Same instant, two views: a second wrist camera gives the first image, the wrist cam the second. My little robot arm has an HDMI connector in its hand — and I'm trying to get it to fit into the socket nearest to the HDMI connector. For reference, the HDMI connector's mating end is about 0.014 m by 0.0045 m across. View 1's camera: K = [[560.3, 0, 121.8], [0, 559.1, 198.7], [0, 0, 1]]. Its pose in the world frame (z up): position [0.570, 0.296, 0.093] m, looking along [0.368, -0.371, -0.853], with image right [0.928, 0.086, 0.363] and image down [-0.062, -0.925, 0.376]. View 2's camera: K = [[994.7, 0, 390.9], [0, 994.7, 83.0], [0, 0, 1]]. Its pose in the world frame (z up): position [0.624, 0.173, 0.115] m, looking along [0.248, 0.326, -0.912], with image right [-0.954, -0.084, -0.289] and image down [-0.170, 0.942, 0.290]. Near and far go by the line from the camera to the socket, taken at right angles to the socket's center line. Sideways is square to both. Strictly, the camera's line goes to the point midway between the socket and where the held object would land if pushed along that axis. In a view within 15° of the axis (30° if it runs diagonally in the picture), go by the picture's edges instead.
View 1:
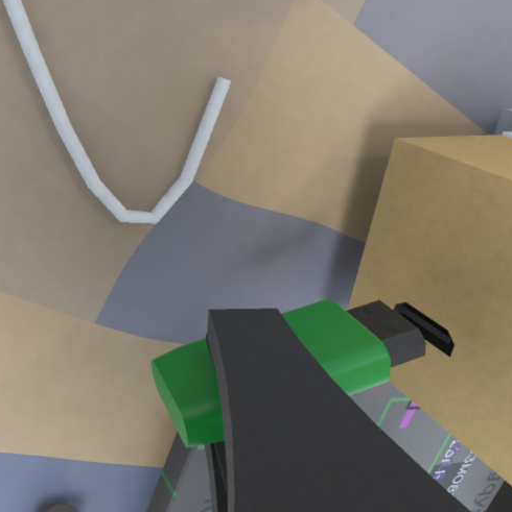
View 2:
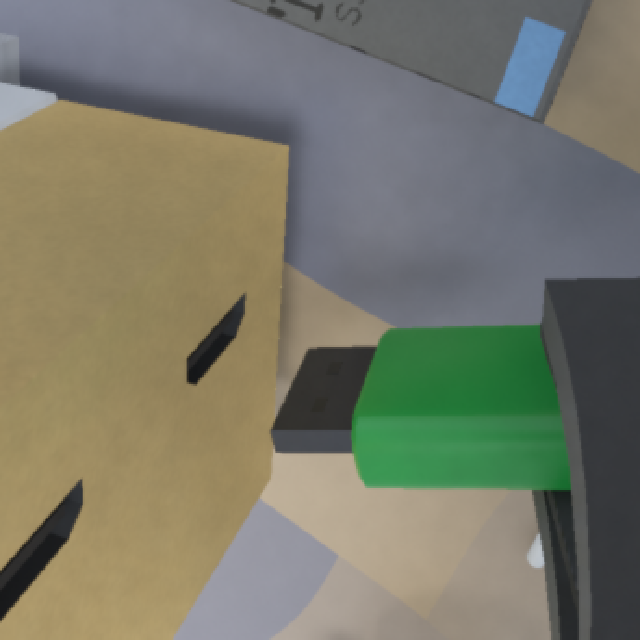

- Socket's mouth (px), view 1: (422, 325)
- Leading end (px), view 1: (398, 323)
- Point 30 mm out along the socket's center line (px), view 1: (299, 349)
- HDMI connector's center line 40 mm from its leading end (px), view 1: (199, 390)
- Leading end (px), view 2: (292, 404)
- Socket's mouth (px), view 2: (217, 341)
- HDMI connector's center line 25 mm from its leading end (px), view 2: (529, 401)
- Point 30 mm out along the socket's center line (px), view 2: (485, 411)
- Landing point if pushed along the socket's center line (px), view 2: (207, 381)
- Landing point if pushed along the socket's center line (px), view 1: (437, 315)
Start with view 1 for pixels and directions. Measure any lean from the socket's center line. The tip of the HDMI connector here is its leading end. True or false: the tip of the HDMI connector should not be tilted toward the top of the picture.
True
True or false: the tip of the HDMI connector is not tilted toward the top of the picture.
False
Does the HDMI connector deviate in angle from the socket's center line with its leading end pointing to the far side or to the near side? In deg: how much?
Near side, 13°
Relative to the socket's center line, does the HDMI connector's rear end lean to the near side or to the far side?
Far side
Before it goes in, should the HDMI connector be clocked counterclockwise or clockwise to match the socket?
clockwise
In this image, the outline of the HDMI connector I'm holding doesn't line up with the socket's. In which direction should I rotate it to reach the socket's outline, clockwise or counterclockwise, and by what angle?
Clockwise, 3°.
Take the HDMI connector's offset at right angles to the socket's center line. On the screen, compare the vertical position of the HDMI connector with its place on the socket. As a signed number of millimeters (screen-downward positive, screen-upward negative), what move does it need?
+1.3 mm
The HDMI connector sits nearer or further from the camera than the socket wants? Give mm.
Nearer, 4.1 mm.
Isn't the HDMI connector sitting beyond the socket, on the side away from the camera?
No
